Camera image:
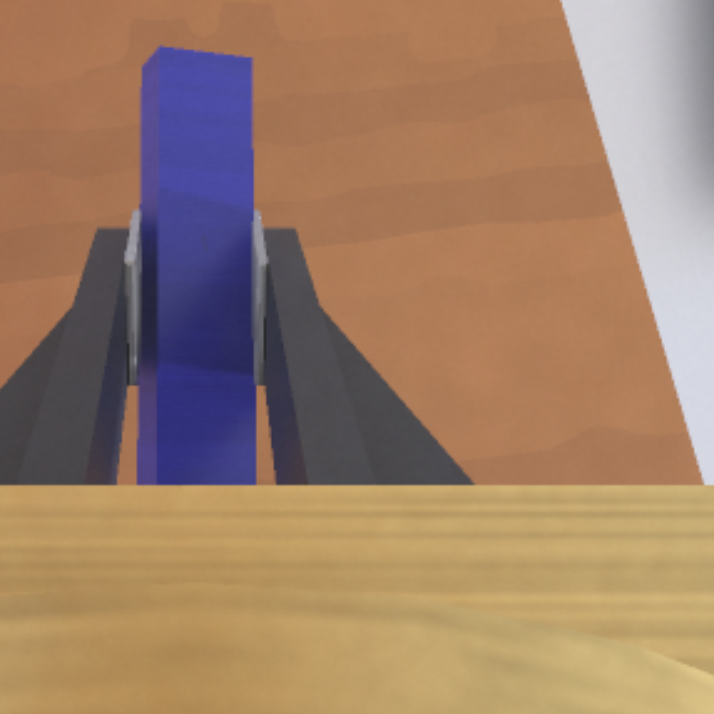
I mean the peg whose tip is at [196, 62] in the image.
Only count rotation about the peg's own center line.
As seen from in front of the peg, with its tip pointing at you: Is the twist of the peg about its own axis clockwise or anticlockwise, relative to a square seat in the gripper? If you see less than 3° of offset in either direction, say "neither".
Anticlockwise
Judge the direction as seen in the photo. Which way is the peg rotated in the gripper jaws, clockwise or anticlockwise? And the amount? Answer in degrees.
Clockwise, 19°
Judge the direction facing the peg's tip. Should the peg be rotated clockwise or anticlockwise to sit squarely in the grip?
Clockwise
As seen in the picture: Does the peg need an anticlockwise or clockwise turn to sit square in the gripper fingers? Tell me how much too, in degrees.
Anticlockwise, 19°
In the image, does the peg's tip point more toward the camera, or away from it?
Away
